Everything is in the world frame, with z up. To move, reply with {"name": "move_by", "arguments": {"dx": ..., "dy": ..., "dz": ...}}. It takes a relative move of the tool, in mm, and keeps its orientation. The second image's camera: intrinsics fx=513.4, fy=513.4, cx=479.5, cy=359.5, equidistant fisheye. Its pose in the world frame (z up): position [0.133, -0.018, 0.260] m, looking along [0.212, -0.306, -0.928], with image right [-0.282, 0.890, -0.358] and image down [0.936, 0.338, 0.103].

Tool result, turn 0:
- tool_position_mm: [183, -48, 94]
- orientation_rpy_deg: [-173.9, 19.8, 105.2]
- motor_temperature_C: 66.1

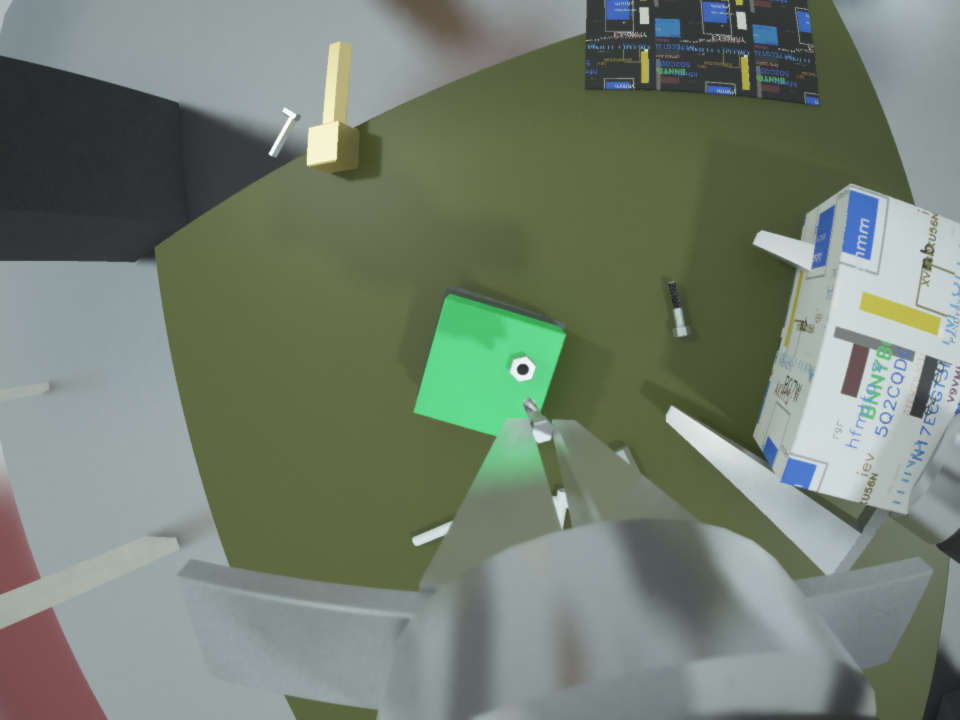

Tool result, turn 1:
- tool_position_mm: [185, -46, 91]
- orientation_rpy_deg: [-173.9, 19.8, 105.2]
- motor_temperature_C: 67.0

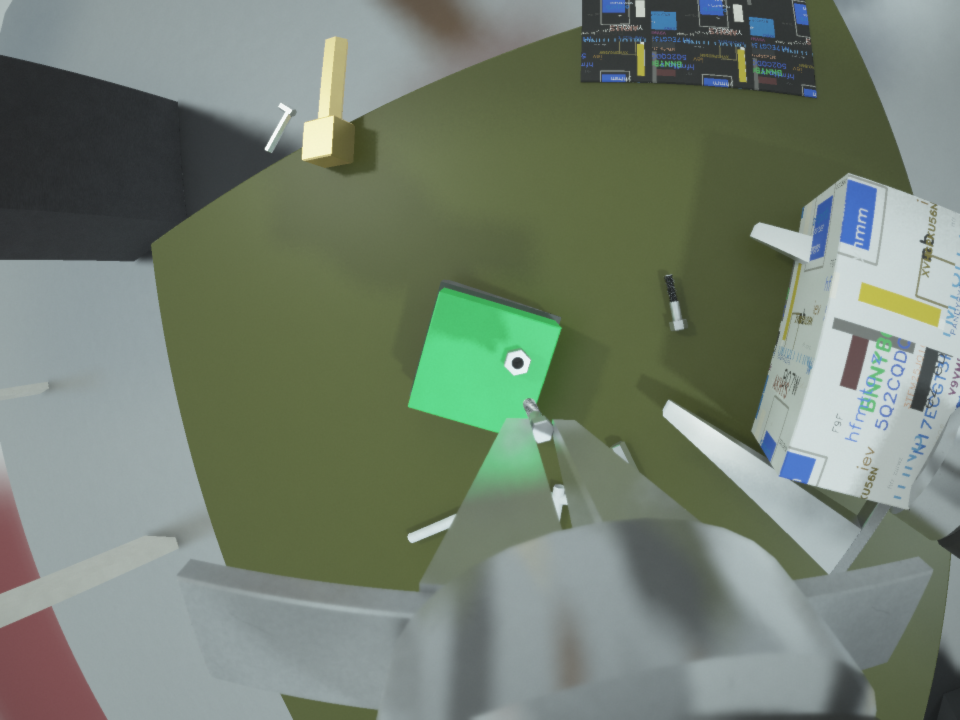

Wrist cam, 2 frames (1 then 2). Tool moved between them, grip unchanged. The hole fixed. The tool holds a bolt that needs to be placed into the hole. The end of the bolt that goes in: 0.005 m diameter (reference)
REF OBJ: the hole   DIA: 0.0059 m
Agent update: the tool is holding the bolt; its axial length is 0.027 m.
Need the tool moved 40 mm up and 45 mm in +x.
{"name": "move_by", "arguments": {"dx": 45, "dy": 0, "dz": 40}}
